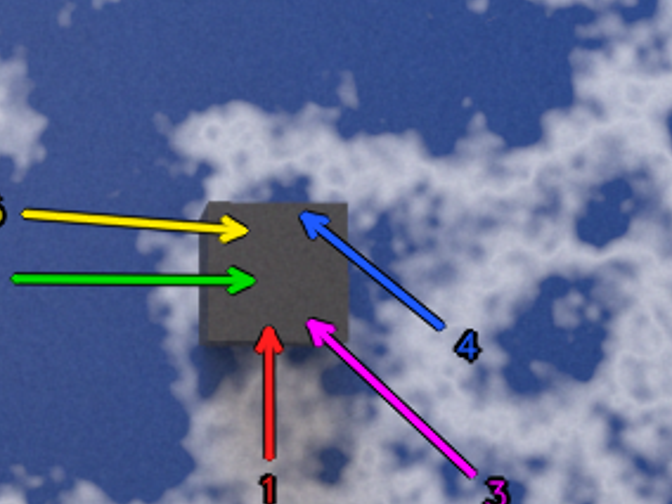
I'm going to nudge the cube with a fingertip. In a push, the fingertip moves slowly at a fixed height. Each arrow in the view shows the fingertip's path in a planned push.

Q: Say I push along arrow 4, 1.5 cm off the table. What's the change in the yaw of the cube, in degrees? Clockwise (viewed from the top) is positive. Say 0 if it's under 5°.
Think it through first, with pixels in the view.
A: The push goes from (440, 326) to (304, 216).
In the view, it goes mostly left.
The center of mass is at (269, 277).
The push's line passes above the center of mass.
Pushing left, above the center of mass, turns it counterclockwise.
Answer: -40
